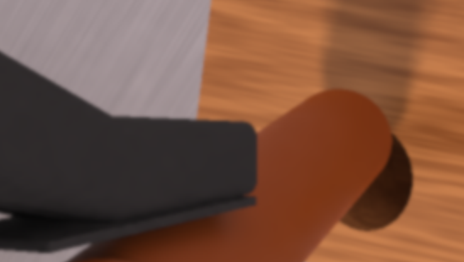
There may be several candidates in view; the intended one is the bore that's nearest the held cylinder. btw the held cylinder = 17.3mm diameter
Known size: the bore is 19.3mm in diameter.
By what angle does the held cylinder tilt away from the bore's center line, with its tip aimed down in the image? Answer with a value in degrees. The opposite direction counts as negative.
-10.6
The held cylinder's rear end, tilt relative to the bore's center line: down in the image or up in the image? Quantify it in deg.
Down, 10.6°
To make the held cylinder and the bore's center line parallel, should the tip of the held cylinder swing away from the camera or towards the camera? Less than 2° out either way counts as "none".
Towards
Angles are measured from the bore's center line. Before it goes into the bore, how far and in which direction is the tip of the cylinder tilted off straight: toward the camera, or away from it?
19.1° away from the camera
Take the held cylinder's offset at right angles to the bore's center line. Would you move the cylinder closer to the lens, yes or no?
No
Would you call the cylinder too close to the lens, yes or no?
Yes
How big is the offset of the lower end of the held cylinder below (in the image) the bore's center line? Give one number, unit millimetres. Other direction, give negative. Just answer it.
-7.5
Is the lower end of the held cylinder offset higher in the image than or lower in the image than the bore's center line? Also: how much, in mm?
Higher, 7.5 mm
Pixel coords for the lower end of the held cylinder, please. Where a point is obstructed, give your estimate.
[341, 137]
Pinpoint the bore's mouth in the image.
[365, 176]
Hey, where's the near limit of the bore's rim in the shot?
[412, 168]
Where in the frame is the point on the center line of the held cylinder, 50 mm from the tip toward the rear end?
[246, 223]
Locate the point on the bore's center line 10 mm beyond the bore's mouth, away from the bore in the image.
[331, 184]
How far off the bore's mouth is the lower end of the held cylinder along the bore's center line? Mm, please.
9.6 mm
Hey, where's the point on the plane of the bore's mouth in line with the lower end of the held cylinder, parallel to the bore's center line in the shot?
[373, 132]
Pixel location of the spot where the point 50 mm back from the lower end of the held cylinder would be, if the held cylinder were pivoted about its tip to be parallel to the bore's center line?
[110, 175]
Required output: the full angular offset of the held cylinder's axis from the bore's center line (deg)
21.8°
